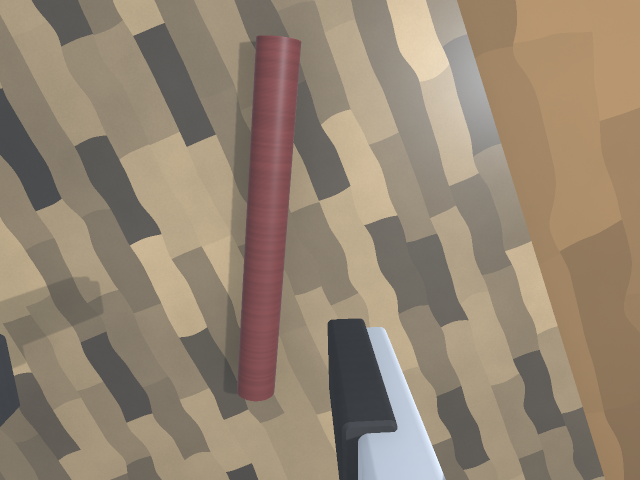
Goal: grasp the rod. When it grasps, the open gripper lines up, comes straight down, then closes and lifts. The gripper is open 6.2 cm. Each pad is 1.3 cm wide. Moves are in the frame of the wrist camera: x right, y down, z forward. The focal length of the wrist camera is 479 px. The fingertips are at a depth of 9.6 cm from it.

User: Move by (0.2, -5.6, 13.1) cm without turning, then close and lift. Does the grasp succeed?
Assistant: Yes
